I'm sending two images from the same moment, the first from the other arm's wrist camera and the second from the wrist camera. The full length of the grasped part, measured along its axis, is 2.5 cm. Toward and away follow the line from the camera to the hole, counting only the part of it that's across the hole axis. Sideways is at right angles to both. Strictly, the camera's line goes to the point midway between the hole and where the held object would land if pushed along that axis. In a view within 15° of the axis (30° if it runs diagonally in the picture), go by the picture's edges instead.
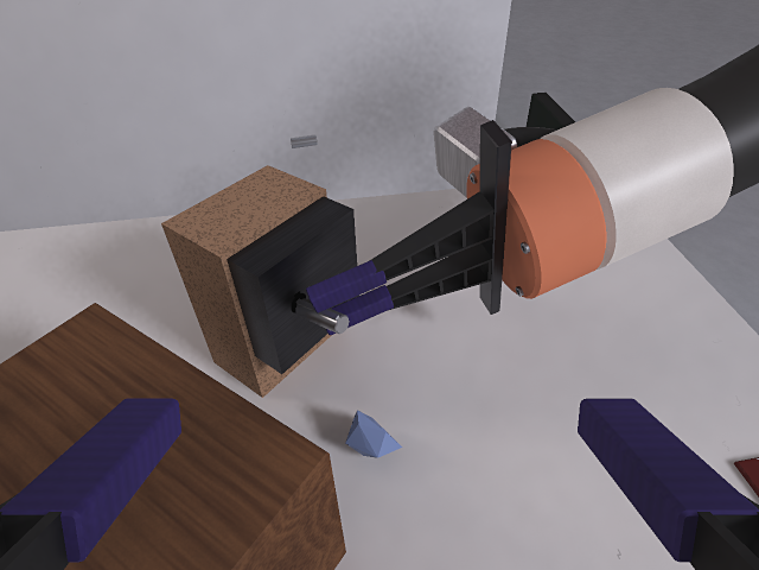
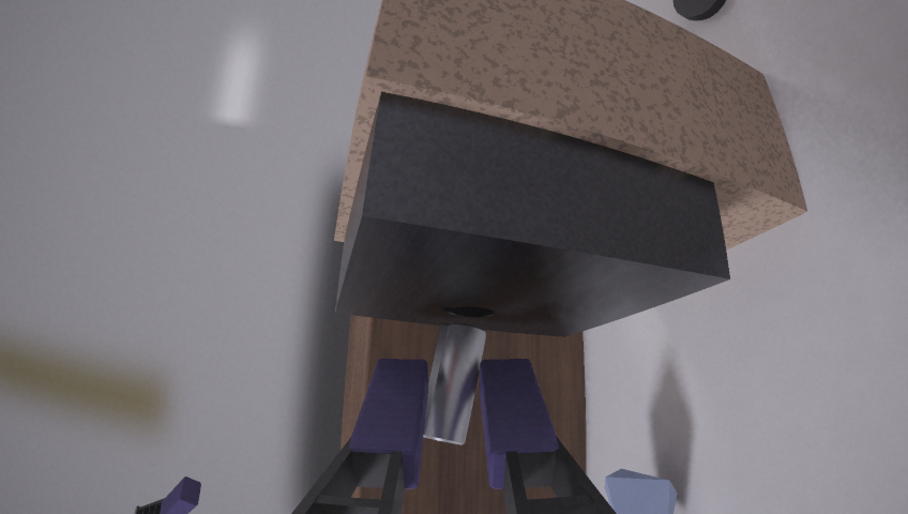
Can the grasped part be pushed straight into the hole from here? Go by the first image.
No. Tilt the grasped part's tail end 5° down in the image and 8° away from the camera, pivoting on its leading end. Turn it 17° clockwise, as seen from its tail end. Move the grasped part 1 mm up in the image and 1 mm away from the camera. Then slide it straight in.
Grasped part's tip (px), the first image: [302, 307]
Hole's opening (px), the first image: [299, 303]
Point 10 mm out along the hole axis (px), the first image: [314, 312]
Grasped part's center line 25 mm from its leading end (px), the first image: [342, 324]
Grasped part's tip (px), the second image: [467, 328]
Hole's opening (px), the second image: [471, 312]
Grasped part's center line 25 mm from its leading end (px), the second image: [444, 439]
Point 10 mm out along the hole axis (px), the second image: [469, 357]
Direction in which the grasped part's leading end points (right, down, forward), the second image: [0.20, -0.91, 0.38]
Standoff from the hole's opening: 3 mm
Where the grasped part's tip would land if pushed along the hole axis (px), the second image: [468, 313]
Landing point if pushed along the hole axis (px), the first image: [296, 304]
